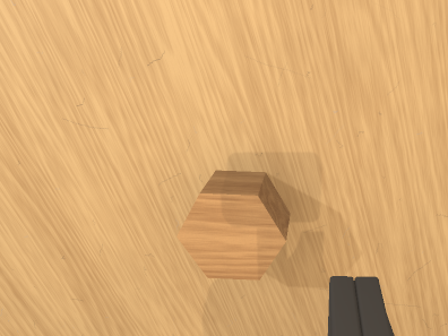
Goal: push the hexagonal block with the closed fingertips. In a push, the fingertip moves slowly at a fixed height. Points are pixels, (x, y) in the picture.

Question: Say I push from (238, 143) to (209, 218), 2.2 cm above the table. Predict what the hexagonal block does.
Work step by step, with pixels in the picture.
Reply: In the picture, it goes mostly down.
The center of mass is at (237, 224). Projected to the push's height, it's at (235, 228).
The push's line passes left of the center of mass.
Pushing down, left of the center of mass, turns it counterclockwise.
Answer: It slides, and turns counterclockwise by about 25° (seen from above).
